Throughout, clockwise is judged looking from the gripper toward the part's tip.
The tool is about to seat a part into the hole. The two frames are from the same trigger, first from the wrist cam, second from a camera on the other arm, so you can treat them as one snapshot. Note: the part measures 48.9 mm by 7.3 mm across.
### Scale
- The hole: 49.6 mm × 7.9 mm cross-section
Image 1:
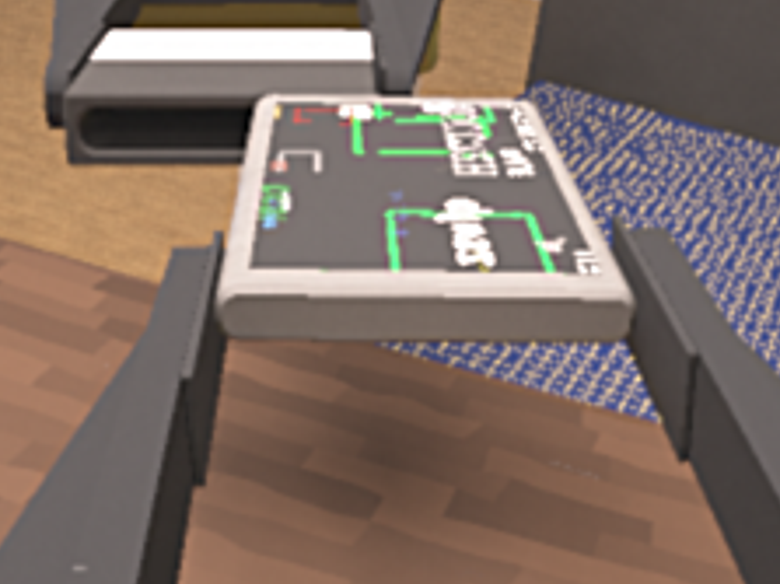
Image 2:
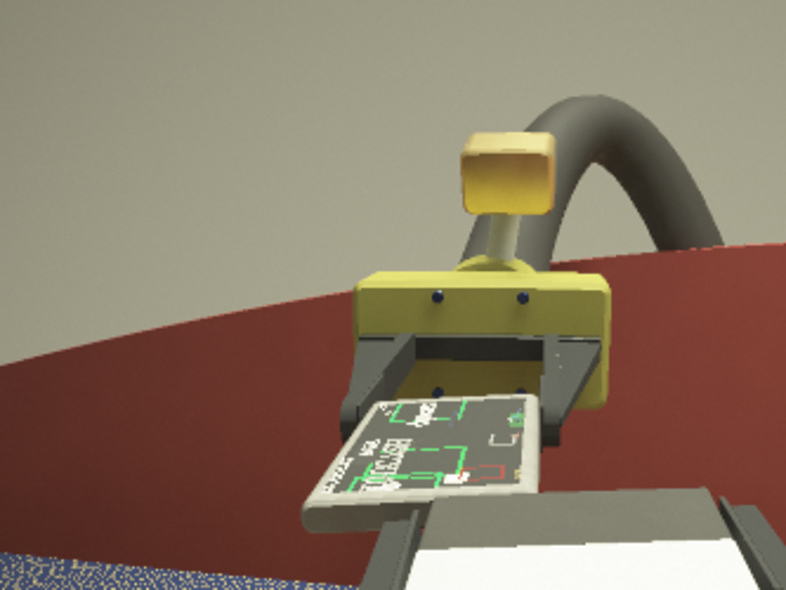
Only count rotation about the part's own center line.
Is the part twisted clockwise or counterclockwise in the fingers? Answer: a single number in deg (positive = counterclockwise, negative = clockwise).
-4

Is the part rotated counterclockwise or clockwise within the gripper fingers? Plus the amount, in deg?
4 degrees clockwise
